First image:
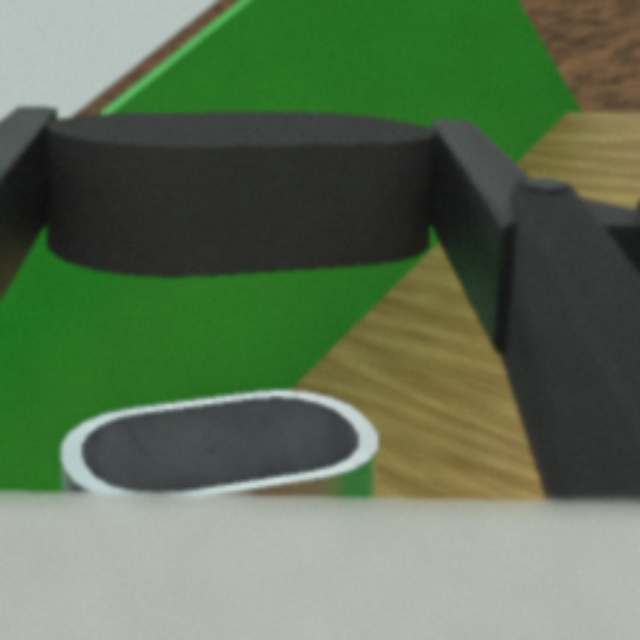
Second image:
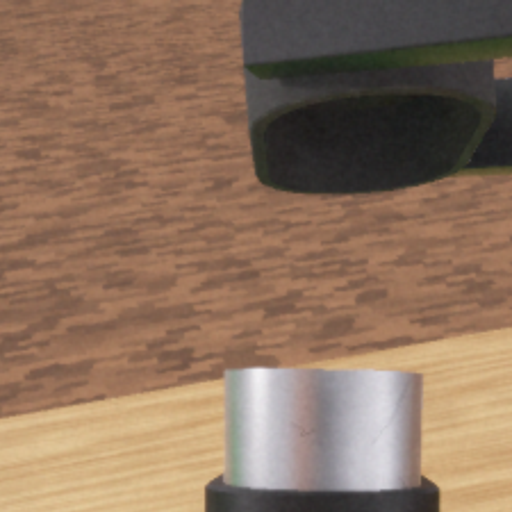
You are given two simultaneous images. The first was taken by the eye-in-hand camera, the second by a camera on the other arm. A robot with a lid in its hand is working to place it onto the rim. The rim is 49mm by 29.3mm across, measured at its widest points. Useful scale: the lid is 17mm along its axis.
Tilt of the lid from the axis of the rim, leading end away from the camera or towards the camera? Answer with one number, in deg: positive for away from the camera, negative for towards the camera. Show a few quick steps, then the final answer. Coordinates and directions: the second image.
Leading end at [367, 150]
10 mm back along its center line: [362, 83]
If it were straight, that would be at [368, 82]
The difference has a component of 0.6 px away from the camera
At about 2.07 px/mm, that's 0.6 / 2.07 = 0.3 mm
Its tail end leans asin(0.3 / 10) = 2° that way, so its leading end points towards the camera
Final answer: -2
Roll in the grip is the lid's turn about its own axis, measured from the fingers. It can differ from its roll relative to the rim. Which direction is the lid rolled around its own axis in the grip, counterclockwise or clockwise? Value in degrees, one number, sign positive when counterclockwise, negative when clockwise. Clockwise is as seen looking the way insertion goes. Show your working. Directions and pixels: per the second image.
Across its leading end, its midline runs from [252, 157] to [480, 144]
Square in the fingers, that would run from [261, 168] to [480, 132]
So it's rolled about 21° counterclockwise
Final answer: 21
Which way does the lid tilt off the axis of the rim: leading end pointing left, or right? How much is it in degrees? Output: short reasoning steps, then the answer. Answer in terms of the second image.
Leading end at [367, 150]
10 mm back along its center line: [362, 83]
If it were straight, that would be at [368, 82]
The difference has a component of 5.7 px left
At about 6.54 px/mm, that's 5.7 / 6.54 = 0.9 mm
Its tail end leans asin(0.9 / 10) = 5° that way, so its leading end points right
Final answer: Right, 5°
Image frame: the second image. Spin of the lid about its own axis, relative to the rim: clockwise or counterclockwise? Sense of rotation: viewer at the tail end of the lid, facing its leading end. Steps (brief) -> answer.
Across its leading end, its midline runs from [252, 157] to [480, 144]
Matched to the rim, that would run from [252, 158] to [481, 143]
So it's rolled about 2° counterclockwise
Final answer: Counterclockwise
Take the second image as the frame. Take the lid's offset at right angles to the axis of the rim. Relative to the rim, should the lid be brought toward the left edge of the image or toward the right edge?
It should be brought toward the left edge.
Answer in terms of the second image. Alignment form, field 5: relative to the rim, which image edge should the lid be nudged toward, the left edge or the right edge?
Left edge
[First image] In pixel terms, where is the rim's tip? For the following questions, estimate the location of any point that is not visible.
[222, 441]
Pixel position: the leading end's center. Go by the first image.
[242, 242]
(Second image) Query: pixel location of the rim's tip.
[324, 375]
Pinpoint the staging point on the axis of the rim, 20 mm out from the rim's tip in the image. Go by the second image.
[325, 245]
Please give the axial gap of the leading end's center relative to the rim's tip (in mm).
34.2 mm
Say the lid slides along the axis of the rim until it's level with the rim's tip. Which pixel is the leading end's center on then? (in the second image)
[364, 375]
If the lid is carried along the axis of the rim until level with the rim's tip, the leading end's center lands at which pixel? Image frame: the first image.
[235, 460]
